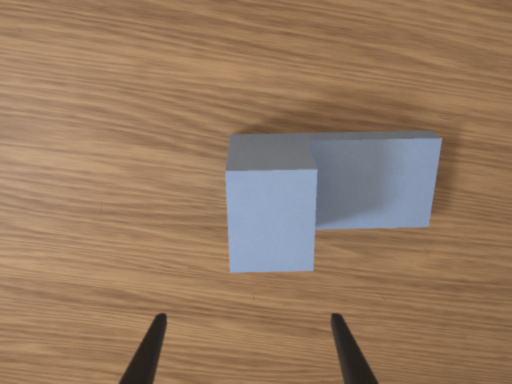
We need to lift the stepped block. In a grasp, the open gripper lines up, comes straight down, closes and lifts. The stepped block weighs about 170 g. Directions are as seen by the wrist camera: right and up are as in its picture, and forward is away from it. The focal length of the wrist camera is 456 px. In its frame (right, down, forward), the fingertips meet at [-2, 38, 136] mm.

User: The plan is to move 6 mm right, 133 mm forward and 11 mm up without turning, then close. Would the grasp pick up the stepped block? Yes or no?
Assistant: No
